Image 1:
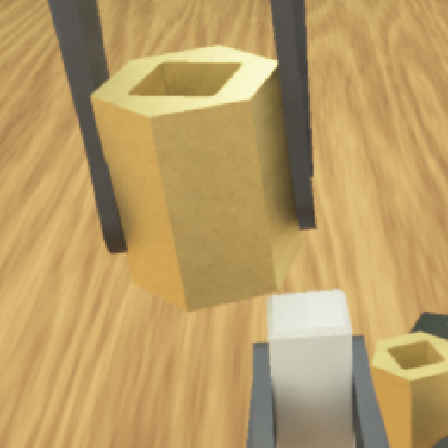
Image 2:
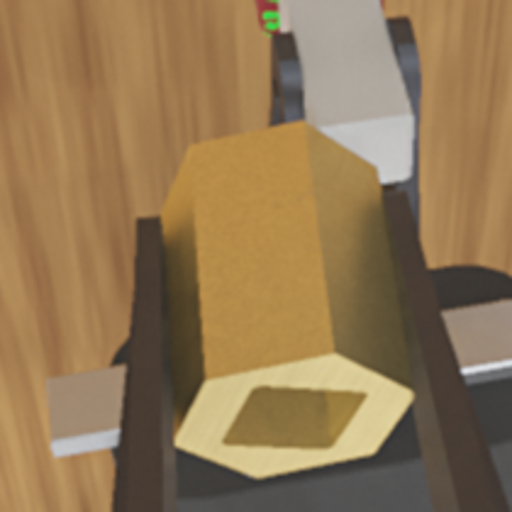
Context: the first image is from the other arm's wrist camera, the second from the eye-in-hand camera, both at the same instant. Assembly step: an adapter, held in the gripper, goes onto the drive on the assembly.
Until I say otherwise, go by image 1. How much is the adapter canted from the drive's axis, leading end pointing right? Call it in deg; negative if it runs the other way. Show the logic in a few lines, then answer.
Leading end at (219, 265)
30 mm back along its center line: (188, 86)
If it were straight, that would be at (202, 82)
The difference has a component of 14.2 px left
At about 7.09 px/mm, that's 14.2 / 7.09 = 2.0 mm
Its back end leans asin(2.0 / 30) = 4° that way, so its leading end points right
=> +4

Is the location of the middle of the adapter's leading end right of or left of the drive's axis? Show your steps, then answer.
Leading end at (219, 265), drive at (307, 309)
Gap along the axis ≈ 6.2 mm
Pushed straight on, it lands at (223, 299)
Its miss has a component of 83.5 px left
Scale that way ≈ 6.39 px/mm
Offset = 83.5 / 6.39 = 13.1 mm
=> Left

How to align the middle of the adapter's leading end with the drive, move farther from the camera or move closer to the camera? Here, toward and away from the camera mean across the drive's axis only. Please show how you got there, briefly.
Image 1: leading end at (219, 265), drive at (307, 309)
Image 2: leading end at (268, 188), drive at (365, 159)
Let g be the gap along the axis, d the offset away from image 1's camera, and s the offset to the right in image 1
s ≈ -13.1 mm
In image 1 it looks 7.7 mm out along the axis: 0.85 g + 0.52 d + 0.02 s = 7.7
In image 2 it looks 0.5 mm out along the axis: 0.78 g - 0.62 d + 0.09 s = 0.5
Solving: g = 6.2 mm, d = 5.1 mm
=> Closer

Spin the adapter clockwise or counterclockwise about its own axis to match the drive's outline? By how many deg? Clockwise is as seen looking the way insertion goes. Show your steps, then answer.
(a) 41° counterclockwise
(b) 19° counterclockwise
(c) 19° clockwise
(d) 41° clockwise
Across its leading end, its midline runs from (150, 261) to (291, 269)
Matched to the drive, that would run from (144, 274) to (294, 256)
So it's rolled about 19° clockwise
=> b

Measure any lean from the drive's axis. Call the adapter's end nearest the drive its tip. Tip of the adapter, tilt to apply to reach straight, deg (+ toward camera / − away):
2°

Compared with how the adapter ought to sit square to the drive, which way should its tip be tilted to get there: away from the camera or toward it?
Toward it

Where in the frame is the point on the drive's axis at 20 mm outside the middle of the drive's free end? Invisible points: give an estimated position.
(301, 194)

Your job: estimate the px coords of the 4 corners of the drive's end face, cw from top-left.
(272, 294), (339, 290), (344, 325), (273, 330)

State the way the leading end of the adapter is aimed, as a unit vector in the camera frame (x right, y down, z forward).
[0.07, 0.86, 0.50]

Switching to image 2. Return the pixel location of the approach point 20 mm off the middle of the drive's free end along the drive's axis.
(397, 286)

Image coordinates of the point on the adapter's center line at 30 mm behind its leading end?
(293, 409)

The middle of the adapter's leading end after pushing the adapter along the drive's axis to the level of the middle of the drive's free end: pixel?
(261, 149)
